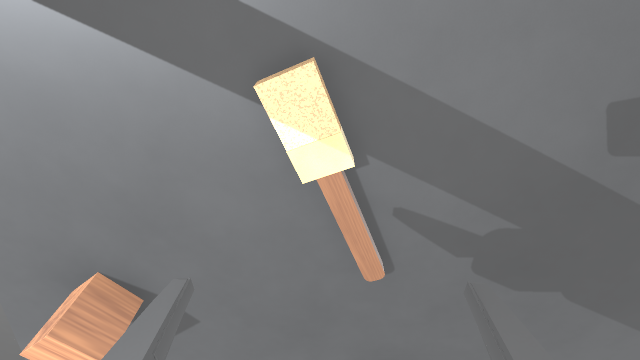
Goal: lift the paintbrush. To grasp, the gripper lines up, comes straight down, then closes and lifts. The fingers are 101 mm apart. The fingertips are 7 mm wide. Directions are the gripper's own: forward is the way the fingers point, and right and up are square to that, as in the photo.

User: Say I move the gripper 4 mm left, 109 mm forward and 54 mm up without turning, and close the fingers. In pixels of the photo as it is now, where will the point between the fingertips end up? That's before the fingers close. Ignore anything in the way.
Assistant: [321, 67]

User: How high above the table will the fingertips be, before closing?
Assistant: 6 mm

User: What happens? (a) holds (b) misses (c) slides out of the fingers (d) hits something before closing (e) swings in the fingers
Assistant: c
